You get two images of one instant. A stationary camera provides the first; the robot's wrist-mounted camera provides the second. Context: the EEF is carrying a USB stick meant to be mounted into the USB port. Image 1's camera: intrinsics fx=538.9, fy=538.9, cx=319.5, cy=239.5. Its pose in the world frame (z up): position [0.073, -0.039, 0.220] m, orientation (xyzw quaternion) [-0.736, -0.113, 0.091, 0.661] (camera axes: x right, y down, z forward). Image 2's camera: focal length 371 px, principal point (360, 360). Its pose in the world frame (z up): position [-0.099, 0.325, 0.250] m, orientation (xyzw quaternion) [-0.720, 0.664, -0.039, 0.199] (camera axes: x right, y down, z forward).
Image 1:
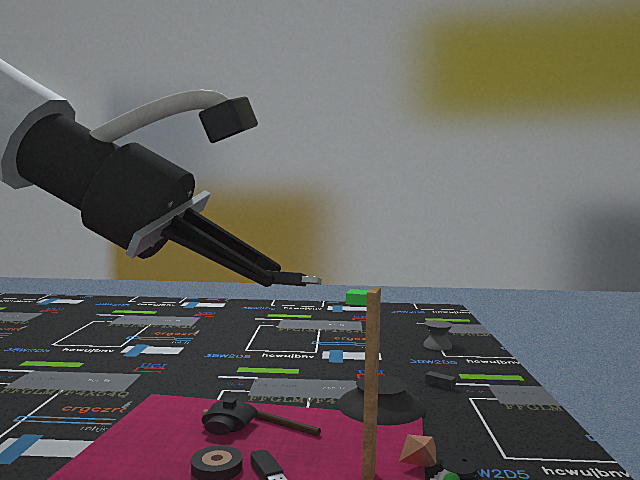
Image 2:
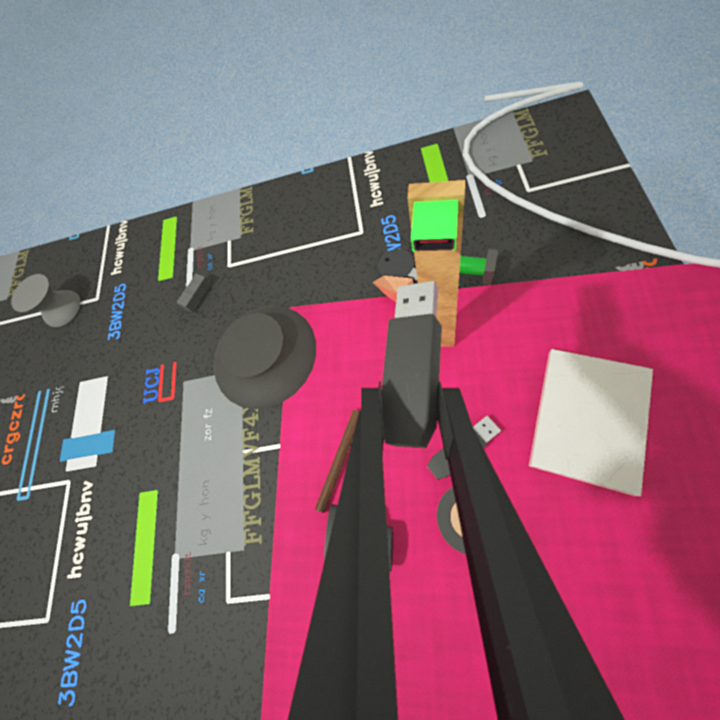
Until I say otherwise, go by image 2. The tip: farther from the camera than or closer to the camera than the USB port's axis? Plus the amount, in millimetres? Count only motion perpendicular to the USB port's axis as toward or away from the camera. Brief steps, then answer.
Image 2: tip at (417, 286), USB port at (433, 244)
Image 1: tip at (319, 280), USB port at (347, 296)
Let g be the gap along the axis, d the offset away from image 2's camera, and s the offset to the right in image 2
s ≈ -4.2 mm
In image 2 it looks 12.7 mm out along the axis: 0.8 g + 0.6 d + 0.01 s = 12.7
In image 1 it looks -9.7 mm across the axis (down is positive): 0.96 d + 0.29 s = -9.7
Solving: g = 22.6 mm, d = -8.8 mm
Answer: Closer, 8.8 mm

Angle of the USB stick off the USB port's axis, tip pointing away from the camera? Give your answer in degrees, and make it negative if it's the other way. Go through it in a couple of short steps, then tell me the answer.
If it were straight, the USB stick would be seen about 59° from end-on
It's seen about 59° from end-on
Its rear end leans 59 - 59 = 0°
Answer: 0

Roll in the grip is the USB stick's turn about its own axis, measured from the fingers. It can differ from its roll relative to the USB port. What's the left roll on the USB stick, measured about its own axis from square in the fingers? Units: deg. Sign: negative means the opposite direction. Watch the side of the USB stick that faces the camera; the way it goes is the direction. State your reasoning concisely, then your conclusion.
Across its tip, its midline runs from (400, 289) to (436, 283)
Square in the fingers, that would run from (398, 285) to (437, 288)
So it's rolled about 29° left
Answer: 29

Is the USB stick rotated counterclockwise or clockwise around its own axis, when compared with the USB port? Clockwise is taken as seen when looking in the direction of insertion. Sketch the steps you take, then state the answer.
Across its tip, its midline runs from (400, 289) to (436, 283)
Matched to the USB port, that would run from (398, 287) to (437, 286)
So it's rolled about 17° counterclockwise
Answer: Counterclockwise
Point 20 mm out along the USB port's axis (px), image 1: (321, 294)
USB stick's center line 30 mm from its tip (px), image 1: (281, 278)
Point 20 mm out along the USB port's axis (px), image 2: (430, 294)
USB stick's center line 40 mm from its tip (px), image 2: (408, 412)
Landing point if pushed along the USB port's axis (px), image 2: (422, 228)
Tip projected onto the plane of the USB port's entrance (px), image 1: (349, 282)
